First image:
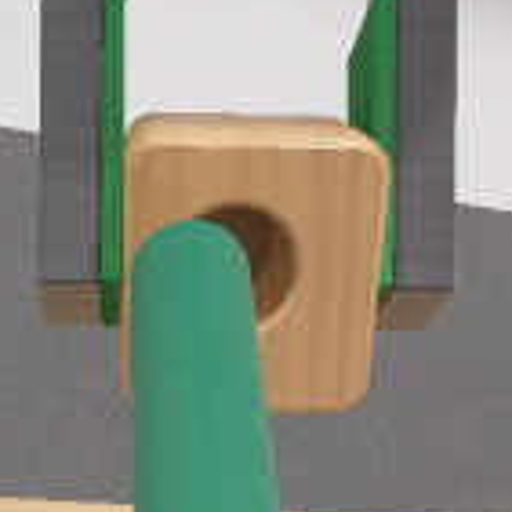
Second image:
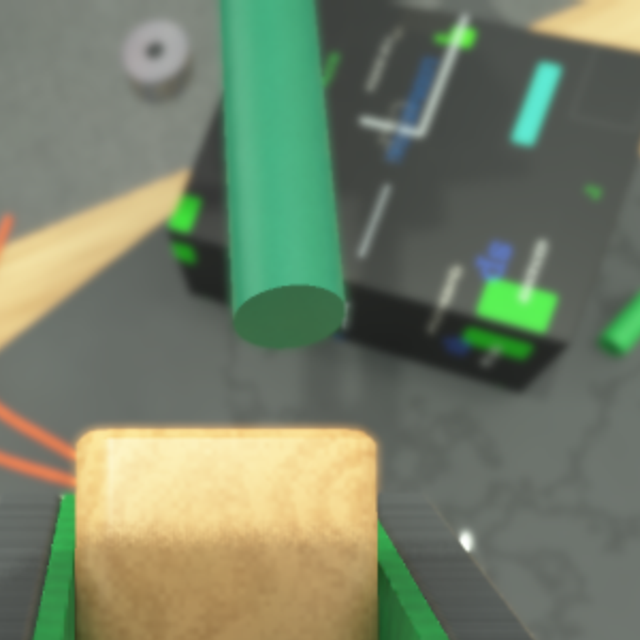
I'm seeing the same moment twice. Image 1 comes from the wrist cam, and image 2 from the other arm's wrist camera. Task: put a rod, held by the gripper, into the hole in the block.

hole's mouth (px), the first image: [234, 271]
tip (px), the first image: [190, 275]
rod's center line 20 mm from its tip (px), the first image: [199, 412]
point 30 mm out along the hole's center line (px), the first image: [266, 356]
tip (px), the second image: [289, 319]
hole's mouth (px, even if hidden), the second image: [234, 446]
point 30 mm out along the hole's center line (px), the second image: [232, 127]
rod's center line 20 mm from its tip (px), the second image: [276, 146]
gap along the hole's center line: 11.3 mm
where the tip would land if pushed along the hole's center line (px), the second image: [290, 444]
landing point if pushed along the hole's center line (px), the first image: [183, 250]
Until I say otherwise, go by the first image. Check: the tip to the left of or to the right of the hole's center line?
left
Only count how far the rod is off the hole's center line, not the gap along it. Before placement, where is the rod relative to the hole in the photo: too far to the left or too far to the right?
It's too far to the left.
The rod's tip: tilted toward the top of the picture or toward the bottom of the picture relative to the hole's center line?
up
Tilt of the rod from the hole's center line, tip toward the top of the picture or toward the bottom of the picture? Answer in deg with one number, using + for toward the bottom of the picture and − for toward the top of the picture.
-18
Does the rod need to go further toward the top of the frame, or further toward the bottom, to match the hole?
Further toward the bottom
